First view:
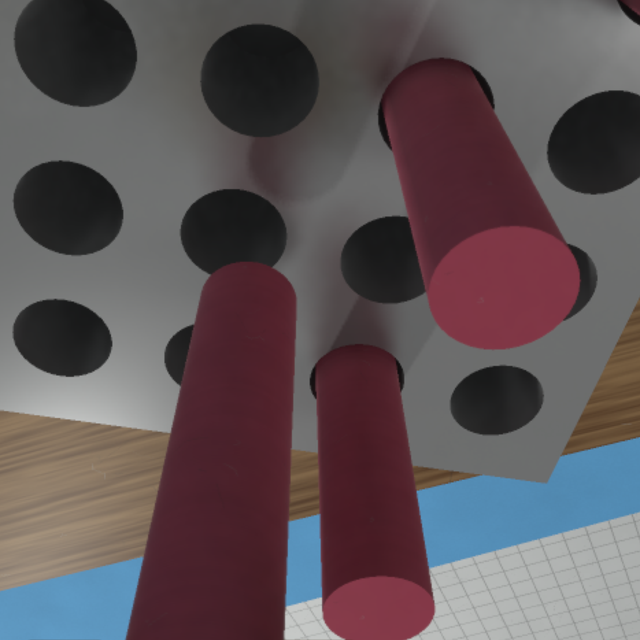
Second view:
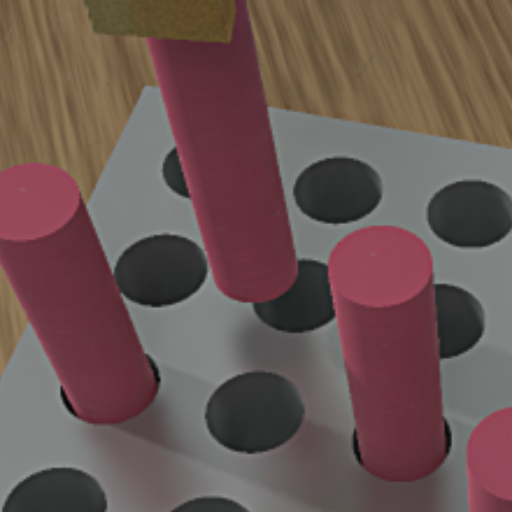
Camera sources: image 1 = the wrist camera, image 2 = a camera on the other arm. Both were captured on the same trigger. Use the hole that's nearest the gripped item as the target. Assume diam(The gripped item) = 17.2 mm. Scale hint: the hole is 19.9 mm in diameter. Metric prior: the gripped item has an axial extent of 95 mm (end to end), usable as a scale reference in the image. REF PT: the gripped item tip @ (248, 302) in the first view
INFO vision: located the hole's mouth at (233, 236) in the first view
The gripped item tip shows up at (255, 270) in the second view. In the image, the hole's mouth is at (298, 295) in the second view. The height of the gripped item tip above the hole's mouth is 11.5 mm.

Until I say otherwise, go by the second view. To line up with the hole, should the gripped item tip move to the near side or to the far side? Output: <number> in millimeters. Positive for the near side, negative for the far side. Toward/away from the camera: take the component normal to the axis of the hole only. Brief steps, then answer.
The second view: tip at (255, 270), hole at (298, 295)
The first view: tip at (248, 302), hole at (233, 236)
Let g be the gap along the axis, d the offset away from the second view's camera, and s the offset to the right in the second view
s ≈ -7.5 mm
In the second view it looks 6.4 mm out along the axis: 0.64 g + 0.77 d + 0.02 s = 6.4
In the first view it looks 4.2 mm across the axis (right is positive): -0.9 d - 0.43 s = 4.2
Solving: g = 11.5 mm, d = -1.1 mm
Final answer: -1.1

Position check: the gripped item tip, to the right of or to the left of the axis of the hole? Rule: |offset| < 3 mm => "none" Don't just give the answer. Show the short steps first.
Tip at (255, 270), hole at (298, 295)
Gap along the axis ≈ 11.5 mm
Pushed straight in, it lands at (264, 306)
Its miss has a component of 35.8 px left
Scale that way ≈ 4.79 px/mm
Offset = 35.8 / 4.79 = 7.5 mm
Final answer: left

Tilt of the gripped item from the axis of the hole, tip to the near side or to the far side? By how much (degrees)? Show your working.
Tip at (255, 270)
50 mm back along its center line: (208, 69)
If it were straight, that would be at (205, 74)
The difference has a component of 3.9 px to the far side
At about 4.18 px/mm, that's 3.9 / 4.18 = 0.9 mm
Its tail end leans asin(0.9 / 50) = 1° that way, so its tip points to the near side
Final answer: near side, 1°

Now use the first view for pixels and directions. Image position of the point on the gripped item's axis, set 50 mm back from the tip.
(218, 537)

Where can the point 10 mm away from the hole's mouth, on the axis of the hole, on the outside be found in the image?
(229, 265)

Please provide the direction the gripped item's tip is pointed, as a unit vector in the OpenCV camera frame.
[0.02, -0.51, 0.86]

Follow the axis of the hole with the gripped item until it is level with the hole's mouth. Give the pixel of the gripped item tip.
(251, 266)
